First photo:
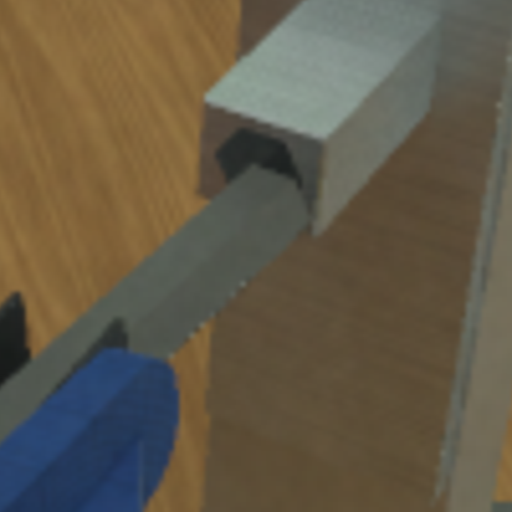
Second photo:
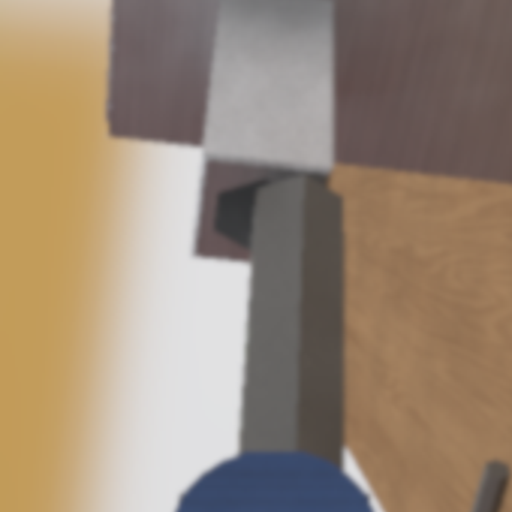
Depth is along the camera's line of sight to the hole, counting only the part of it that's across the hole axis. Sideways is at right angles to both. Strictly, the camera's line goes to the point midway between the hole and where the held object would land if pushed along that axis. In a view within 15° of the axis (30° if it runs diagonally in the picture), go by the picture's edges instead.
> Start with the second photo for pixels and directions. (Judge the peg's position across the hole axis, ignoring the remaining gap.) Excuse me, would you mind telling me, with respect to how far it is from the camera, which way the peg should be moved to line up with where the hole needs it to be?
Farther from the camera
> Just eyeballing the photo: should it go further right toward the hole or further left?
It should go further left.
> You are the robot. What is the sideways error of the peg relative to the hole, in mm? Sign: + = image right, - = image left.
+3.8 mm
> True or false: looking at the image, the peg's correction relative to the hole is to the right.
False
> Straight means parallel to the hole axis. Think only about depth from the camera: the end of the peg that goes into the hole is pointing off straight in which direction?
Toward the camera
